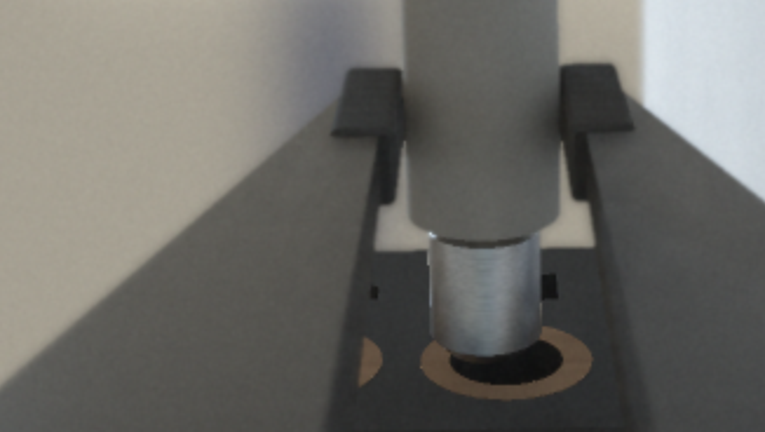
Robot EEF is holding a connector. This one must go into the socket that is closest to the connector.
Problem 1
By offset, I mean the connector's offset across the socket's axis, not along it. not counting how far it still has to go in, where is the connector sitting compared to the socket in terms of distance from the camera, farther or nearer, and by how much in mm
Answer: nearer, 1.3 mm
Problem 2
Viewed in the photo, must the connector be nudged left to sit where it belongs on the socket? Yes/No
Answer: No
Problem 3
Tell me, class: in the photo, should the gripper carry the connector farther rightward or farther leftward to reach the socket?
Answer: It should carry it farther rightward.
